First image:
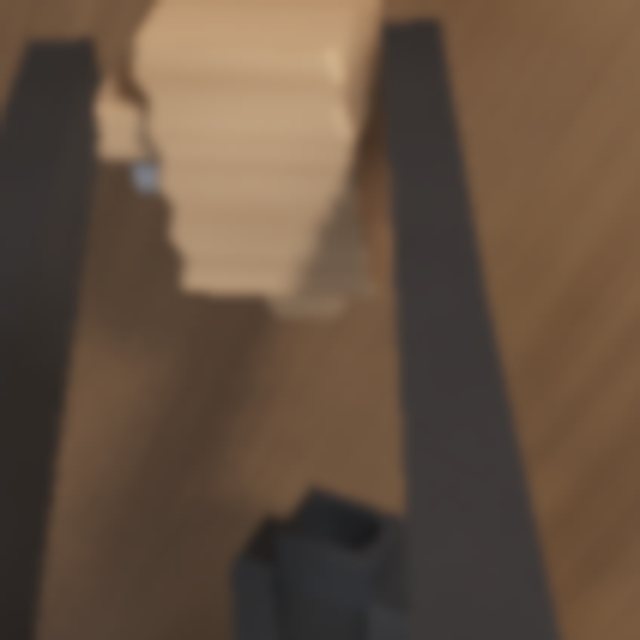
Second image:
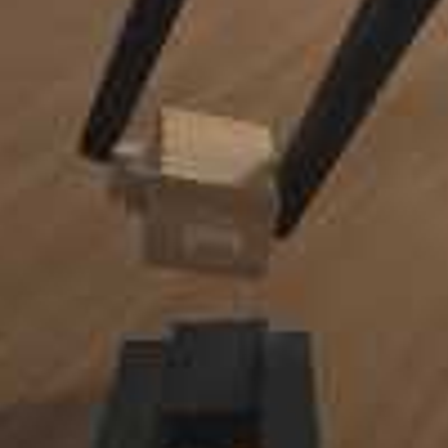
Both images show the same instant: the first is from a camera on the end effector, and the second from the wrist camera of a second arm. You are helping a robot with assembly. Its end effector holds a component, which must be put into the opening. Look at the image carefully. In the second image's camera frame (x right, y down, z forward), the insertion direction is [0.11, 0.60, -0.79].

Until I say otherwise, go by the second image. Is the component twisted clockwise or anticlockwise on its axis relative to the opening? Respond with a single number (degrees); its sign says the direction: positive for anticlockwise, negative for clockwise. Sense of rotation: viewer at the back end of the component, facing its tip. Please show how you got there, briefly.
Across its tip, its midline runs from [186, 251] to [238, 259]
Matched to the opening, that would run from [186, 257] to [238, 252]
So it's rolled about 16° anticlockwise
=> +16
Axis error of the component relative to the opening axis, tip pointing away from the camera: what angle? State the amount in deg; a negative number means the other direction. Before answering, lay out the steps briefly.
Tip at [212, 255]
30 mm back along its center line: [209, 183]
If it were straight, that would be at [218, 180]
The difference has a component of 3.2 px further from the camera
At about 4.42 px/mm, that's 3.2 / 4.42 = 0.7 mm
Its back end leans asin(0.7 / 30) = 1° that way, so its tip points nearer to the camera
=> -1
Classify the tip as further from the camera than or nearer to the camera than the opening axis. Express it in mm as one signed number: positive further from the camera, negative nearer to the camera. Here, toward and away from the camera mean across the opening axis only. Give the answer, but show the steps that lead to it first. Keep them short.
The second image: tip at [212, 255], opening at [223, 344]
The first image: tip at [309, 303], opening at [340, 524]
Let g be the gap along the axis, d the offset away from the second image's camera, and s the offset to the right in the second image
s ≈ -3.0 mm
In the second image it looks 16.3 mm out along the axis: 0.56 g - 0.83 d - 0.01 s = 16.3
In the first image it looks 27.0 mm out along the axis: 0.64 g + 0.7 d - 0.32 s = 27.0
Solving: g = 35.7 mm, d = 4.5 mm
=> +4.5
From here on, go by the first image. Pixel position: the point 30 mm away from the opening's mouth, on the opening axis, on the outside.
[322, 366]
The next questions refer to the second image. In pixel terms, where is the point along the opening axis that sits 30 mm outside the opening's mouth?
[229, 250]
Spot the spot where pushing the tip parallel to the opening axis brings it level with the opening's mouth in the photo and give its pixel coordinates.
[203, 366]
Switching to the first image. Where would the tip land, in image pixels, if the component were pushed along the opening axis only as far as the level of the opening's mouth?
[331, 494]
